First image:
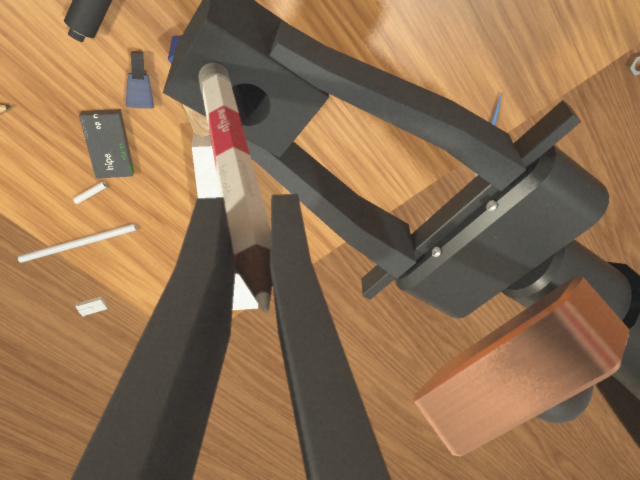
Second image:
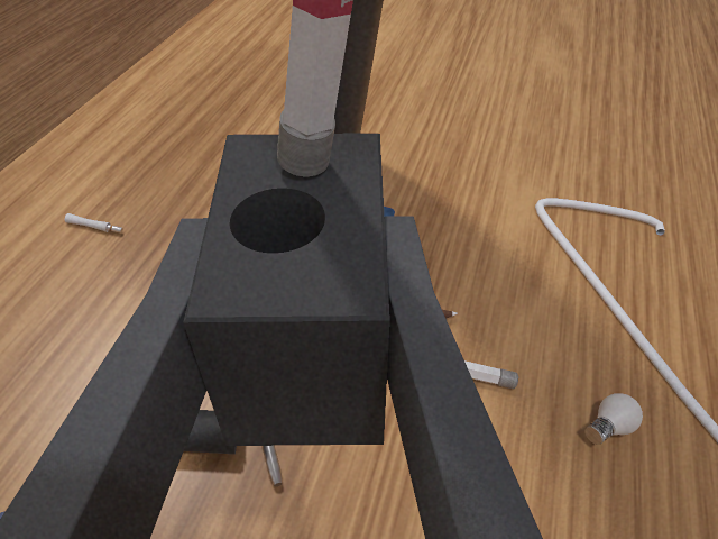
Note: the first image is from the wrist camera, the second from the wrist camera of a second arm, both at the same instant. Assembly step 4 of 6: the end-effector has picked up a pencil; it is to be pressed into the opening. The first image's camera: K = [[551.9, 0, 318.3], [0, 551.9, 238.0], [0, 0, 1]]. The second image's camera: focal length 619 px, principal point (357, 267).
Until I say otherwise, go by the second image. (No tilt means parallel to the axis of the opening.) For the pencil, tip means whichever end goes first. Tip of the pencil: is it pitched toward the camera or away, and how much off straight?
Away, 7°
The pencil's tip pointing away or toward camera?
away
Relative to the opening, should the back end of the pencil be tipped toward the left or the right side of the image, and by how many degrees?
Toward the left side, 9 degrees
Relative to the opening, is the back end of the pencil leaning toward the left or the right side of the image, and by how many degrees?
Toward the right side, 9 degrees
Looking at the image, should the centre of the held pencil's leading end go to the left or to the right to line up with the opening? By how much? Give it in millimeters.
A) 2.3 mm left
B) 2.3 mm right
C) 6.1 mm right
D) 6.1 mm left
D
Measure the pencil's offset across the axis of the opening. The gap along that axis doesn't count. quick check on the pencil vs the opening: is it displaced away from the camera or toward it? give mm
away from the camera, 15.2 mm
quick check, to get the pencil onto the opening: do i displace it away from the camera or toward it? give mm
toward the camera, 15.2 mm
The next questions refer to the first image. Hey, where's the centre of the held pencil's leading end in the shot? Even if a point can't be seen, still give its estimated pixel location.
(213, 75)
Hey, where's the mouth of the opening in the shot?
(246, 105)
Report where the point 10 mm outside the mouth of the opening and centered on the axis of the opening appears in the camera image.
(245, 119)
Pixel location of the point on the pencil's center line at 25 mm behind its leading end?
(220, 107)
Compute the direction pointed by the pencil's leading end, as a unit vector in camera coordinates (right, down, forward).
[-0.23, -0.62, 0.75]
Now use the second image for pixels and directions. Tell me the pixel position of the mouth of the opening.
(277, 218)
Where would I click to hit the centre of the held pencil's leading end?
(302, 161)
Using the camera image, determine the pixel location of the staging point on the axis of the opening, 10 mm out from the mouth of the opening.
(271, 176)
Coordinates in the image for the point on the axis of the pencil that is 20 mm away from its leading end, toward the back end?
(313, 78)
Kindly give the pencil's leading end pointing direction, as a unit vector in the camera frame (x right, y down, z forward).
[-0.16, 0.59, 0.79]
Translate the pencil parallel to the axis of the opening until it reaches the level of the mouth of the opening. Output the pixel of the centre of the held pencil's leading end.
(303, 165)
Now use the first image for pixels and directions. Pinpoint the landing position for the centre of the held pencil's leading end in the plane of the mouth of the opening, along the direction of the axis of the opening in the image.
(213, 74)
